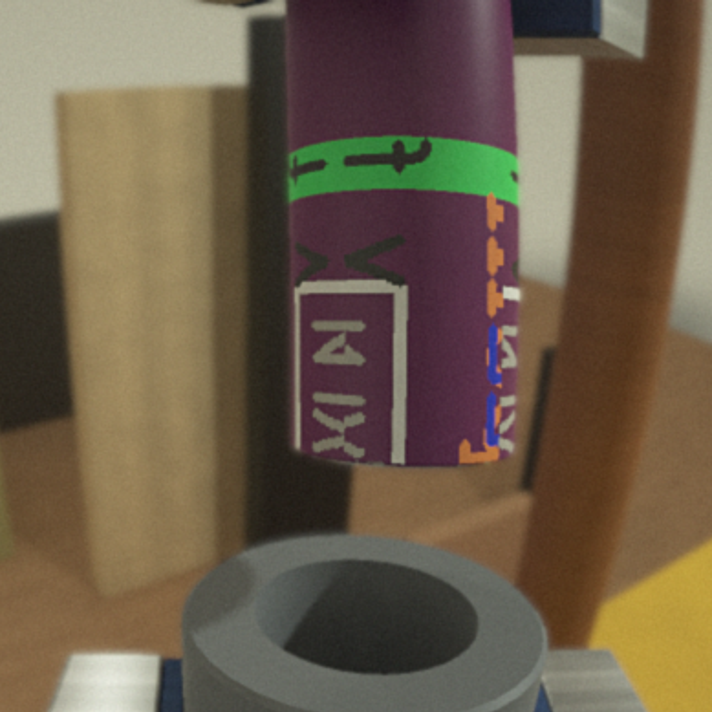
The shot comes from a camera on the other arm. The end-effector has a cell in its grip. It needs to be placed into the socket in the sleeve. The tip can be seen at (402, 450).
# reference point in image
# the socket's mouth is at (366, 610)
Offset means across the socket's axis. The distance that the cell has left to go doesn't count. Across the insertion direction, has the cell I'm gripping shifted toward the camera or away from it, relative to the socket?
It has shifted away from the camera.
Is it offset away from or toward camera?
Away
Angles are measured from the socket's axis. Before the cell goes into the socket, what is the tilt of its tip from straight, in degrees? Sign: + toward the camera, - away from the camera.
+10°
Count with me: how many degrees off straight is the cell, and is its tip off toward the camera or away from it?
10 degrees, toward the camera.
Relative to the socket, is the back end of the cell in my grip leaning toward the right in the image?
No
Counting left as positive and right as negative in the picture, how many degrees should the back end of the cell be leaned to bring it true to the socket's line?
-3°
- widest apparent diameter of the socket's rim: 226 px
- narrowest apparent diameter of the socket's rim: 113 px
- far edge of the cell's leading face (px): (403, 435)
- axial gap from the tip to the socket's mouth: 10.1 mm
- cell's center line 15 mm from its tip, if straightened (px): (417, 213)
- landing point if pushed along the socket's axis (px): (389, 590)
